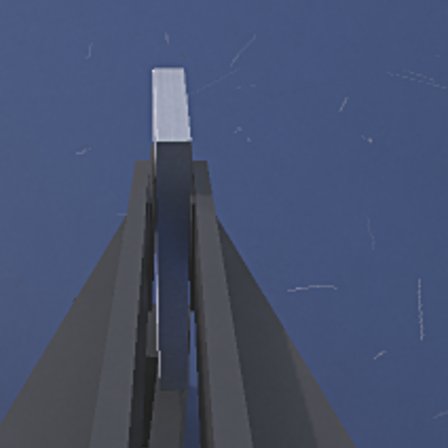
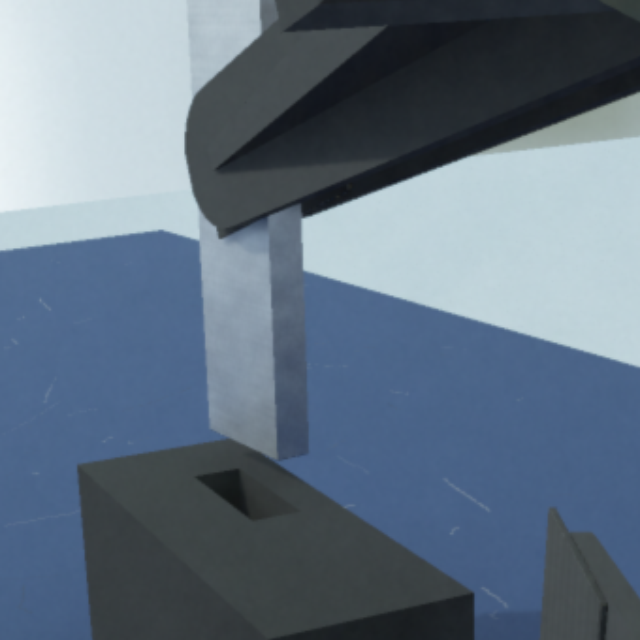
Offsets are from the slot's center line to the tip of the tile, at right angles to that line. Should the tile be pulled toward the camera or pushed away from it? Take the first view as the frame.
pulled
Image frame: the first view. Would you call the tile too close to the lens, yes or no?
No
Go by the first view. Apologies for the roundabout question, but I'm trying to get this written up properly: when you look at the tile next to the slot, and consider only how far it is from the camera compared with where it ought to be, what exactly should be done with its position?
Move it closer to the camera
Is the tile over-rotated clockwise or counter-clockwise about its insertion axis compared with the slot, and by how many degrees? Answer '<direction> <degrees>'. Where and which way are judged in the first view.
counter-clockwise 7
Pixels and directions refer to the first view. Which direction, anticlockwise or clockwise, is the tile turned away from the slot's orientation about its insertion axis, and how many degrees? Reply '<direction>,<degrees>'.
anticlockwise,7
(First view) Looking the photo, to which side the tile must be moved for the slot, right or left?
Left
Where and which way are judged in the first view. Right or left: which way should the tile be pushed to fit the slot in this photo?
It should be pushed to the left.
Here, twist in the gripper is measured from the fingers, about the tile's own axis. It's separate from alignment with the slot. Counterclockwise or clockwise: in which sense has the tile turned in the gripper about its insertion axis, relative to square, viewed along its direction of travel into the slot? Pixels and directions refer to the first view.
Counterclockwise
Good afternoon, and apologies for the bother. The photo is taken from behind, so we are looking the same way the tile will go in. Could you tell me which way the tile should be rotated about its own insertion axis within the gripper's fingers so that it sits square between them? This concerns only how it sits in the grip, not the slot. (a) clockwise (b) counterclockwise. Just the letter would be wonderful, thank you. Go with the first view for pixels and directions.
a
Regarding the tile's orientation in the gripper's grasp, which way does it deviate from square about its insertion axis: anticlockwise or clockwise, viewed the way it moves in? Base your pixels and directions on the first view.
Anticlockwise
